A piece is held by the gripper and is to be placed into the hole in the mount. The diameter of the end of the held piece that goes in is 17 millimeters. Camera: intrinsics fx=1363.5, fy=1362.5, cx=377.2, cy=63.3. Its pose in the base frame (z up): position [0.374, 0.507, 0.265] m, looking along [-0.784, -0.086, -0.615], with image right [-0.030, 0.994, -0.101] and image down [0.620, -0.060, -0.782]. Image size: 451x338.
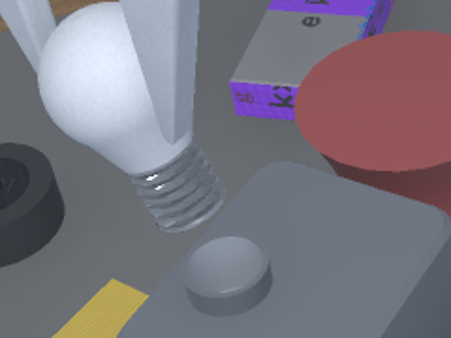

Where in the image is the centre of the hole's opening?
(224, 264)

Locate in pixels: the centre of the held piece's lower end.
(192, 209)

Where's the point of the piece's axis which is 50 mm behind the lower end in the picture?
(82, 20)

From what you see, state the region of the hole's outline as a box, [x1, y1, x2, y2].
[187, 236, 262, 293]

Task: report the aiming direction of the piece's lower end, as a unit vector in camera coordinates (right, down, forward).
[0.39, 0.81, 0.43]

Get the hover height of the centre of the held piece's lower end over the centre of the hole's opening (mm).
19.8 mm

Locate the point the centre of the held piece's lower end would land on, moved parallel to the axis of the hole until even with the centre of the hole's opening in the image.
(208, 271)

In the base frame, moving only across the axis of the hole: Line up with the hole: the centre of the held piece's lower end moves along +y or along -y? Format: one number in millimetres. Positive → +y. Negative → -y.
3.5

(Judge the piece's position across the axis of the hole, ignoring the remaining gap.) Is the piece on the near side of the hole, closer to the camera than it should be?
Yes

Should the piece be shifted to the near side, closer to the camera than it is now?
No

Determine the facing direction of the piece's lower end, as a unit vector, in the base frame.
[0.15, 0.30, -0.94]

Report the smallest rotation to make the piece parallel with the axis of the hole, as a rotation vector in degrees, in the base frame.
[-18, 9, 0]

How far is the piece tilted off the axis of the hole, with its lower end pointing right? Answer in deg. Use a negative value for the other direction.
14.1

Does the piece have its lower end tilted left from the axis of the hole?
no

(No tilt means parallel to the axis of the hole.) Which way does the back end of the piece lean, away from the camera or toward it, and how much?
Away from the camera, 13.9 degrees.
